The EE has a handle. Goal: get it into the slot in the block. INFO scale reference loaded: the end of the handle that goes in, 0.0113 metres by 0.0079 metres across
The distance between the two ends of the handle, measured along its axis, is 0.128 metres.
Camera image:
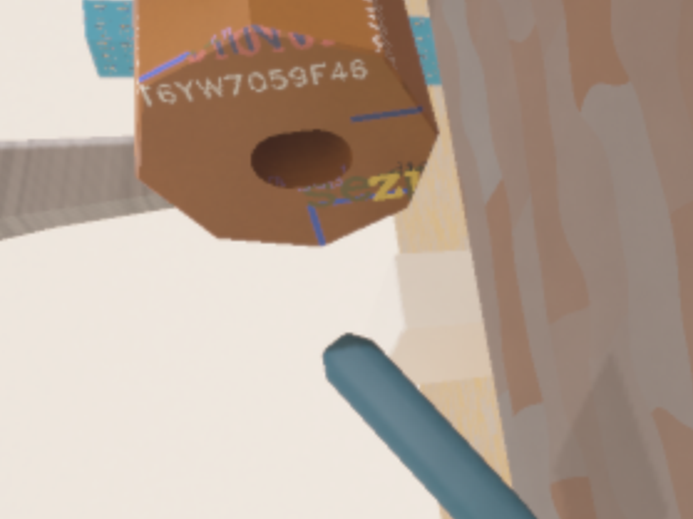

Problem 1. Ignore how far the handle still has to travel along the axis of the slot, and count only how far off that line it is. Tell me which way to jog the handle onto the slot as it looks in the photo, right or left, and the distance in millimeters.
Left, 1 millimeter
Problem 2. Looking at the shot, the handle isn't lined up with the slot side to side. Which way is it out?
Right
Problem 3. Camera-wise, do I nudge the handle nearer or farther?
nearer
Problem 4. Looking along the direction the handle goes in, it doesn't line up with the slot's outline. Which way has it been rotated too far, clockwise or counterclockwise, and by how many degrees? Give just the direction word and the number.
counterclockwise 4
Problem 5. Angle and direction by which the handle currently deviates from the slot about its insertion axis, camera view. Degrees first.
4° counterclockwise
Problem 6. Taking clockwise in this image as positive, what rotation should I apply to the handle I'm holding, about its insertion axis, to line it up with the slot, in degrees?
+4°
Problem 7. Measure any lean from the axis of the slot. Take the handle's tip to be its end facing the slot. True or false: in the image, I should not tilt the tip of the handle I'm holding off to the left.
True
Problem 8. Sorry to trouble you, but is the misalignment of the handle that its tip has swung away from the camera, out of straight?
No
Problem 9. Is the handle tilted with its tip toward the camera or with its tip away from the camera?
It's tilted 9° with its tip toward the camera.
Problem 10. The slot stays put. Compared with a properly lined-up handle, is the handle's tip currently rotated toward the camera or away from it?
The tip is rotated 9° toward the camera.
